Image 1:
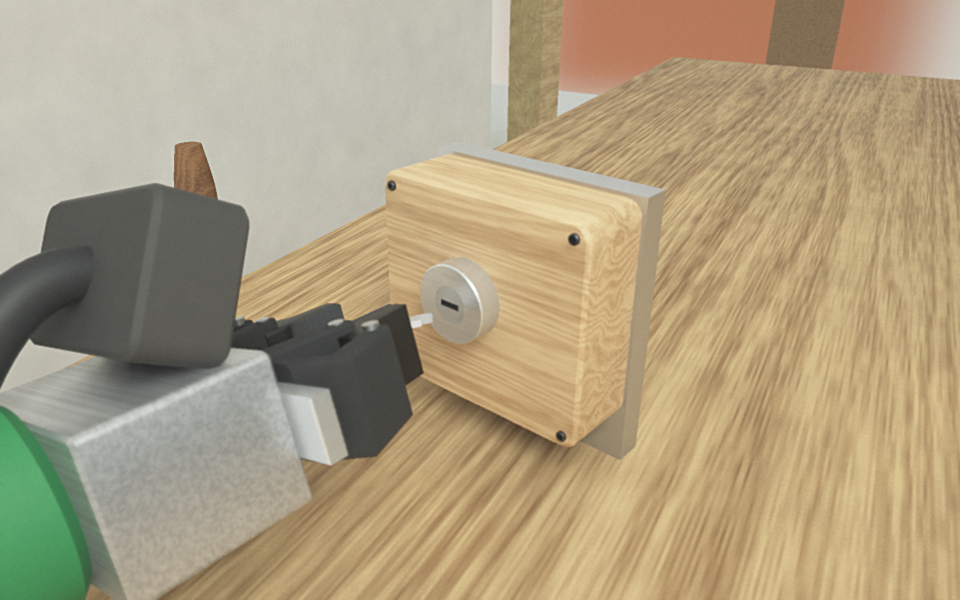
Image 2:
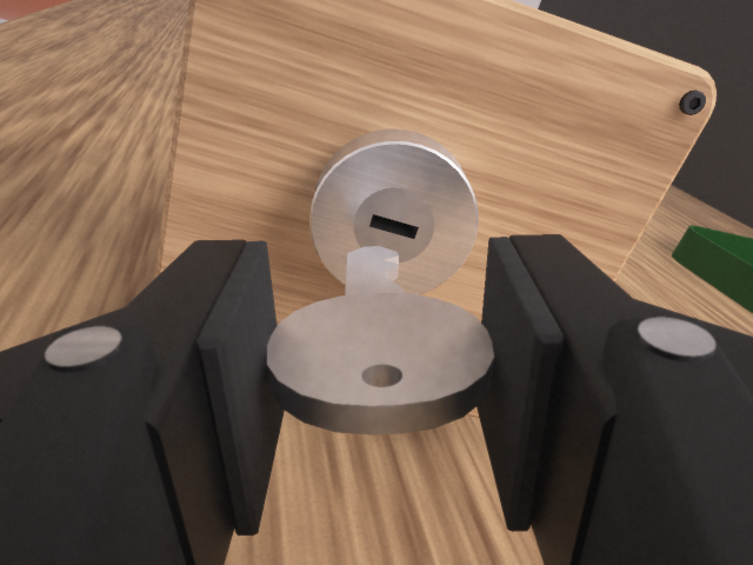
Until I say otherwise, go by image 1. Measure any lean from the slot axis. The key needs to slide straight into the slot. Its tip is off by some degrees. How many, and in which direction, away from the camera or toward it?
3 degrees, away from the camera.
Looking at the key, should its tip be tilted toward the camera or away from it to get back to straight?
toward
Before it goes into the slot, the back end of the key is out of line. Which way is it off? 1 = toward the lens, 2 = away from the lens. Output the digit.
1
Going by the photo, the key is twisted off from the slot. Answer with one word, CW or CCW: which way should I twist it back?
CW
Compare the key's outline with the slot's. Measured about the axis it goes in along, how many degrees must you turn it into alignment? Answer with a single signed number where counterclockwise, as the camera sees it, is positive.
-18 degrees
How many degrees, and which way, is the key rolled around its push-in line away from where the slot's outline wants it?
18° counterclockwise.
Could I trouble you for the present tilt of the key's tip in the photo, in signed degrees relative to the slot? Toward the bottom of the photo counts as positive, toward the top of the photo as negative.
+4°
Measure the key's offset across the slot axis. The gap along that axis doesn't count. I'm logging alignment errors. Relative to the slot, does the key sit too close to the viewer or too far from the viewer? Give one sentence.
It sits too far from the viewer.
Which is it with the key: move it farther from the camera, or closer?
Move it closer to the camera, 4.1 mm.
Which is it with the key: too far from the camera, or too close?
Too far from the camera, 4.1 mm.
